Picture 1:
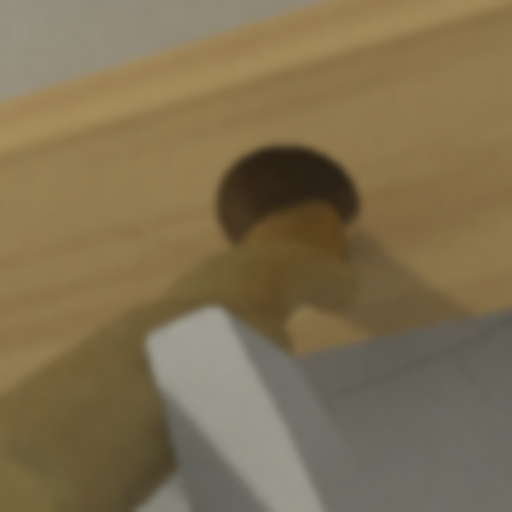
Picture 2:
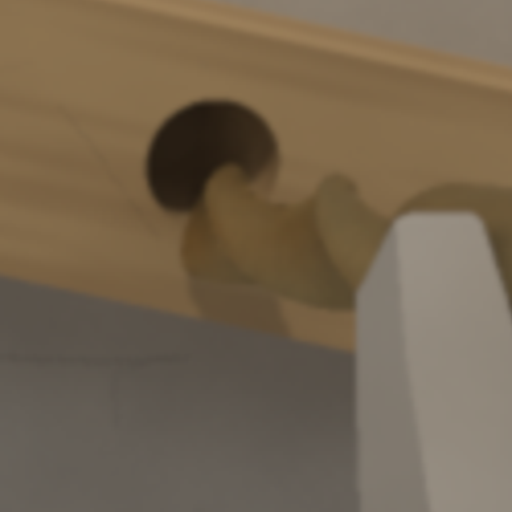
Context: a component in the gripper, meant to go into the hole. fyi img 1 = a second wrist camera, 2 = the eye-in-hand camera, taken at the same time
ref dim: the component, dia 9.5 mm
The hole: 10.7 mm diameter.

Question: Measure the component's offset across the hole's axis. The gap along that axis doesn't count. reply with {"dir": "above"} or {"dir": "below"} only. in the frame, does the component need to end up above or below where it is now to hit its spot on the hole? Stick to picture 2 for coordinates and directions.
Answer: {"dir": "above"}
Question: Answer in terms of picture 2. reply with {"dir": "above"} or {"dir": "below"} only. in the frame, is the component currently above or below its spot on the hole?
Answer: {"dir": "below"}
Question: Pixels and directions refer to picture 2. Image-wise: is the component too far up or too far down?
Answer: Too far down
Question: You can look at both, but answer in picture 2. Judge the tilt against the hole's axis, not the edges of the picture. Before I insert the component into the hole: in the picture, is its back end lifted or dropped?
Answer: Lifted
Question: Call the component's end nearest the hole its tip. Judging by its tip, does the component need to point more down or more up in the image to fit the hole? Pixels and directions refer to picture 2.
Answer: up
